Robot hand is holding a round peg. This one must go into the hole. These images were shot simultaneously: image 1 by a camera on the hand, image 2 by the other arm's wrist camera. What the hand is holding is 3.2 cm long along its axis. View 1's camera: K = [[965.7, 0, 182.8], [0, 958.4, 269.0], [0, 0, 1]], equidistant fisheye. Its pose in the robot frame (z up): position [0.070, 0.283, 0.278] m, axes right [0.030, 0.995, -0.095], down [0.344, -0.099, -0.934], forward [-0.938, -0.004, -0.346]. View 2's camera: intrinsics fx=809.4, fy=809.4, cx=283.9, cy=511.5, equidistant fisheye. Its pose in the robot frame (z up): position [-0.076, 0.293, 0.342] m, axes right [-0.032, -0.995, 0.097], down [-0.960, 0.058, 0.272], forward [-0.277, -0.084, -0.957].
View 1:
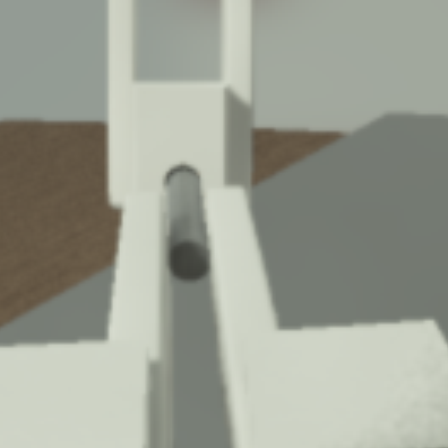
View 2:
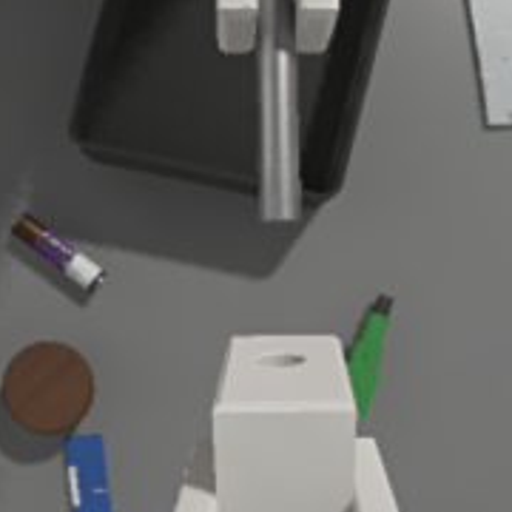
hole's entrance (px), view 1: (183, 183)
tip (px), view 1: (184, 187)
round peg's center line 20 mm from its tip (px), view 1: (187, 229)
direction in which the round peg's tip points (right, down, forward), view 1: [-0.02, -0.36, 0.93]
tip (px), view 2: (279, 221)
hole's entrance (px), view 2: (280, 359)
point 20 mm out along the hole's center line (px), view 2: (278, 208)
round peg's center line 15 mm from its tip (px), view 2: (277, 105)
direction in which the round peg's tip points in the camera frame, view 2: [0.02, 0.96, 0.27]
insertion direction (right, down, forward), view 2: [0.01, 0.88, 0.47]
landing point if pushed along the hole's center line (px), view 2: (281, 359)
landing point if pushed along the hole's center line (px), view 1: (182, 181)
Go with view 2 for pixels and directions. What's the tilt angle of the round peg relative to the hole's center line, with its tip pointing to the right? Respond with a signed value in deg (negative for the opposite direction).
0
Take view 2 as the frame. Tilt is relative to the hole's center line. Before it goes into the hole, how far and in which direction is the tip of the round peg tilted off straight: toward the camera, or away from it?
13° toward the camera
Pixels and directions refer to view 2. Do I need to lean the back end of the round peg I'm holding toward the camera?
Yes.
